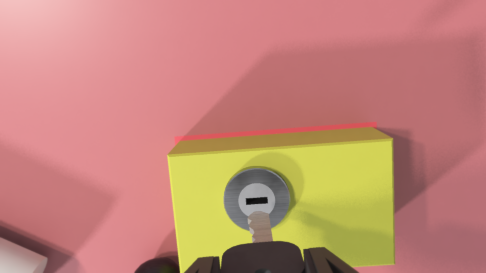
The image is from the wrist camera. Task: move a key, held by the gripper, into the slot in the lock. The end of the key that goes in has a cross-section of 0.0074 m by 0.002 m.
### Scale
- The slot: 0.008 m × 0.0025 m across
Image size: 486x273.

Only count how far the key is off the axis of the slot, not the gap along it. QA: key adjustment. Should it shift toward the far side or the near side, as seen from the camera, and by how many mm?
Near side, 1 mm
